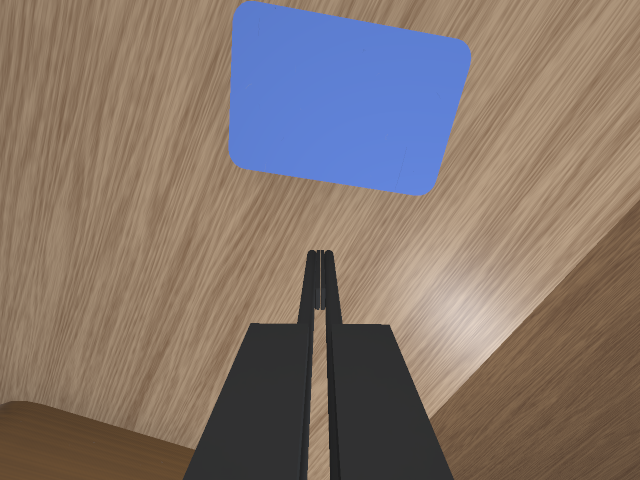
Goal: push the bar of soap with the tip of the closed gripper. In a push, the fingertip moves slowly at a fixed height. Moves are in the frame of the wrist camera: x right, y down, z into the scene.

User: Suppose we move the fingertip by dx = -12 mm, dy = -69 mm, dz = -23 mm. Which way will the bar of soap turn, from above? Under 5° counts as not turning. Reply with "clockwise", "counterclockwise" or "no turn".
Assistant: clockwise
